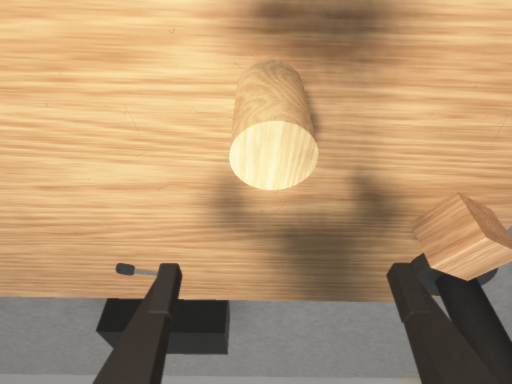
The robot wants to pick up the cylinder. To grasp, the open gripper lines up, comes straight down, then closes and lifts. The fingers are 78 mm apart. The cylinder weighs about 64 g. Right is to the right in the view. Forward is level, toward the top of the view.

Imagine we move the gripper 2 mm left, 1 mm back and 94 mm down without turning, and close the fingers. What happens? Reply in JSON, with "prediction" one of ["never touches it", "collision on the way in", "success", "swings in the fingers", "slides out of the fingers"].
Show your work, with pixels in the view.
Open fingertips: (205, 128) and (336, 128)
Their height above the table: 34 mm
Way in: clear.
The fingers overlap it by 33 mm from their tips.
Width at the pads: 44 mm
Once gripped, the pads press on it head-on.
Weight: about 64 g
Center of mass: (271, 122), 4 mm horizontally from the middle of where it's gripped
The pads can hold that.
Answer: {"prediction": "success"}

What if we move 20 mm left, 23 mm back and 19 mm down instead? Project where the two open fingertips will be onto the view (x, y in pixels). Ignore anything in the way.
(155, 257) and (318, 257)

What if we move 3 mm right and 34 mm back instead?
(201, 307) and (371, 306)
